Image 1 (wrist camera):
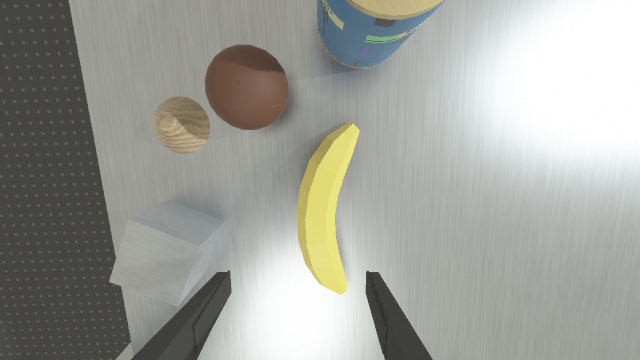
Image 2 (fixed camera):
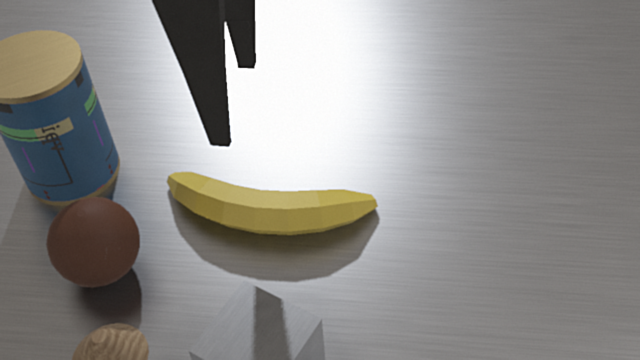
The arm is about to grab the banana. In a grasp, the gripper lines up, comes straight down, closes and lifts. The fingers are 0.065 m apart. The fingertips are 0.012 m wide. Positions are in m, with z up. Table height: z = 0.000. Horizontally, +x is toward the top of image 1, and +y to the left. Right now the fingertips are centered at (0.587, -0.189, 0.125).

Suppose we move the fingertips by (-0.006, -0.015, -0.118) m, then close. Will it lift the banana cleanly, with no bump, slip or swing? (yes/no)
yes
